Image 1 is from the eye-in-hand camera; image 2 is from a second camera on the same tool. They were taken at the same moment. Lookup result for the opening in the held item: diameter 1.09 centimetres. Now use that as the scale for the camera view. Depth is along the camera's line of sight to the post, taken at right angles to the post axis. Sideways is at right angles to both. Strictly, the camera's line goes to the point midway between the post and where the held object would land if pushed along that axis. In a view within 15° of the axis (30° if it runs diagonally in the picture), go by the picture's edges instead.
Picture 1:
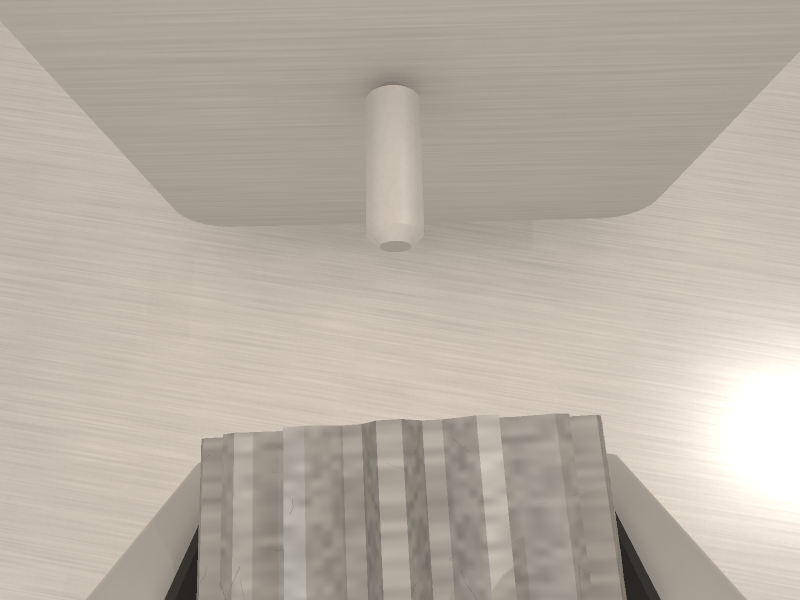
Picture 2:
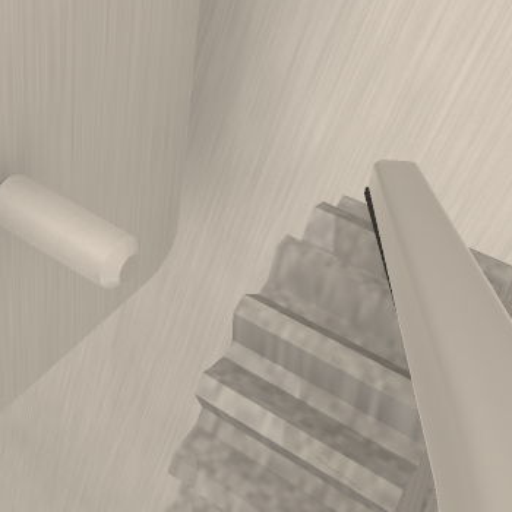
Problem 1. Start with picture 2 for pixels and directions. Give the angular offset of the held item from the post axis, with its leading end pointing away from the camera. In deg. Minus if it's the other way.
1
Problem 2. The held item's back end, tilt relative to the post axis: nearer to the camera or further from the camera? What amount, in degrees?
nearer, 1°
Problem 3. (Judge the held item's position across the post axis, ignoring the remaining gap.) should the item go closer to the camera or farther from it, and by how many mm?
farther from the camera, 2.9 mm
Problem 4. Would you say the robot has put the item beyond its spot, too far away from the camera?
No
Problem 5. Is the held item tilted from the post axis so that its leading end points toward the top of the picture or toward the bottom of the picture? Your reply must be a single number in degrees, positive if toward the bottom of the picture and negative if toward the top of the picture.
1
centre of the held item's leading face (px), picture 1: [402, 431]
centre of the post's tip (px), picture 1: [395, 246]
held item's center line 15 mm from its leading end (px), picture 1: [409, 554]
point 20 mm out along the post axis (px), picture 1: [398, 381]
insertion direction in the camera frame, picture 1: [-0.02, -0.96, 0.26]
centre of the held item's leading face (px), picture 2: [274, 375]
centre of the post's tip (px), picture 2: [129, 268]
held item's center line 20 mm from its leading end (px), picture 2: [422, 458]
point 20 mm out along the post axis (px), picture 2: [243, 334]
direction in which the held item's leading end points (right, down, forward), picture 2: [-0.81, -0.31, 0.49]
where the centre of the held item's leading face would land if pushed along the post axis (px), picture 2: [113, 279]
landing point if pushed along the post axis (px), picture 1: [398, 237]
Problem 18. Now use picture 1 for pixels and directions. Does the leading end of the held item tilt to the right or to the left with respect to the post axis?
left
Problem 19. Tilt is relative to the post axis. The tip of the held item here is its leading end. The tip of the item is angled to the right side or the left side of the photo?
It is angled to the left side.
